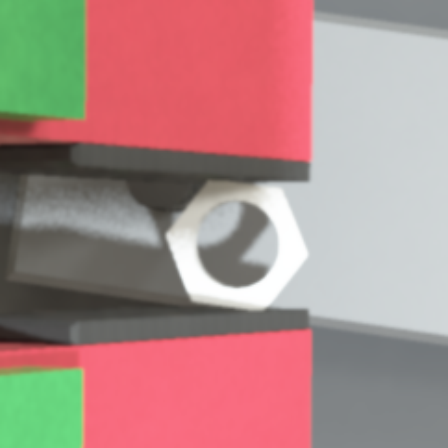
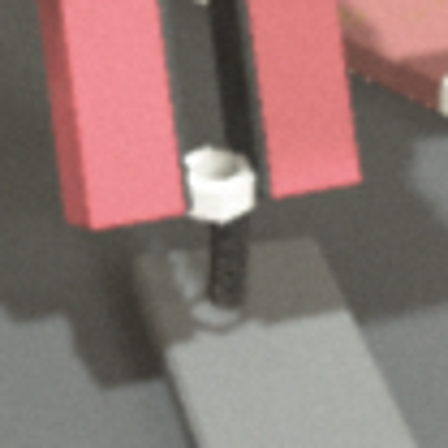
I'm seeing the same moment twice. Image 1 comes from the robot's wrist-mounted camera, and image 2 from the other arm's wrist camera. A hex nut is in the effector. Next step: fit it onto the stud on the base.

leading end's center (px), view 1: (239,244)
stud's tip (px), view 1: (158,175)
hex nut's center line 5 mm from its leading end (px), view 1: (236,244)
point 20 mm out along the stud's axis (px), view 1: (124,166)
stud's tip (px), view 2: (230,209)
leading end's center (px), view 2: (213,200)
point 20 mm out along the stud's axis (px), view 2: (235,87)
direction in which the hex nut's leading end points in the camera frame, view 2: [-0.07, 0.89, 0.45]
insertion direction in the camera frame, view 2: [-0.05, 0.91, 0.41]
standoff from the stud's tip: 6.9 mm
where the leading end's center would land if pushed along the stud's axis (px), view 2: (211,243)
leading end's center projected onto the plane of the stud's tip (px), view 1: (246,244)
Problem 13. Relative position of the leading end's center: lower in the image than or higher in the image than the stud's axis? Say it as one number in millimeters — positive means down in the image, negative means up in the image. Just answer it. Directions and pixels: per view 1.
5.8
